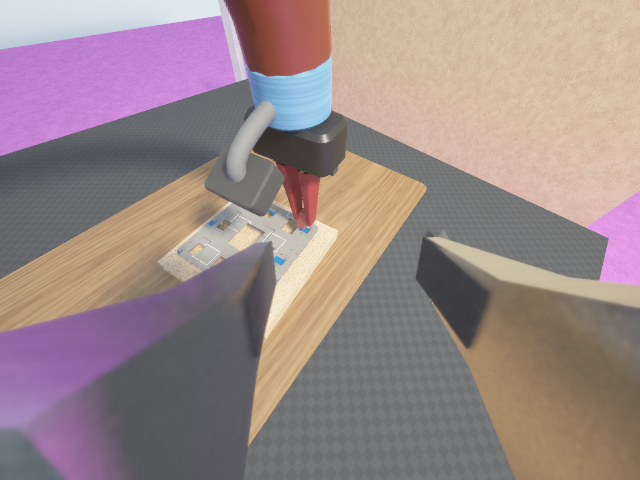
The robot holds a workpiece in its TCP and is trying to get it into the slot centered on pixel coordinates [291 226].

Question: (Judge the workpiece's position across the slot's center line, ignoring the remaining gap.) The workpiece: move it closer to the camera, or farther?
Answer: Farther
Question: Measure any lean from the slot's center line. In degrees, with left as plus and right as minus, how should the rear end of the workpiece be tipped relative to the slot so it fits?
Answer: +13°
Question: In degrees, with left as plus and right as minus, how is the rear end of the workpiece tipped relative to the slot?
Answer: -13°
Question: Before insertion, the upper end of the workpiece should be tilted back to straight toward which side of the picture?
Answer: Left
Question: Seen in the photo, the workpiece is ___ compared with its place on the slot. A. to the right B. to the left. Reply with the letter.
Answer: A
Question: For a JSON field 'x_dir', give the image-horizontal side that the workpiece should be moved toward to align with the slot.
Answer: left
